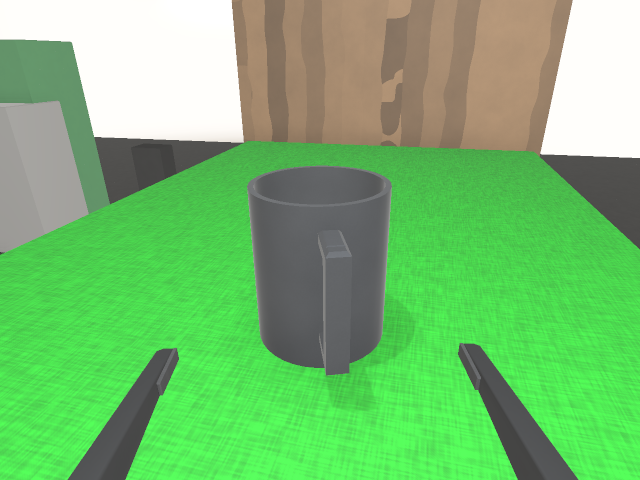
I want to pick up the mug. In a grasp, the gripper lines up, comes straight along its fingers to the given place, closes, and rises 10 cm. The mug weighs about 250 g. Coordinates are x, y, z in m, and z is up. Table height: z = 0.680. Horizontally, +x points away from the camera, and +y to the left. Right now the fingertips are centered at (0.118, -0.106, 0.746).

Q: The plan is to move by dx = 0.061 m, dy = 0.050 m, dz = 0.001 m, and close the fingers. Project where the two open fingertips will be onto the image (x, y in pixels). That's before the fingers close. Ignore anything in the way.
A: (118, 272) and (324, 269)

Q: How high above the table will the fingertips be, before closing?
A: 0.067 m

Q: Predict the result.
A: A finger hits the mug on the way in.
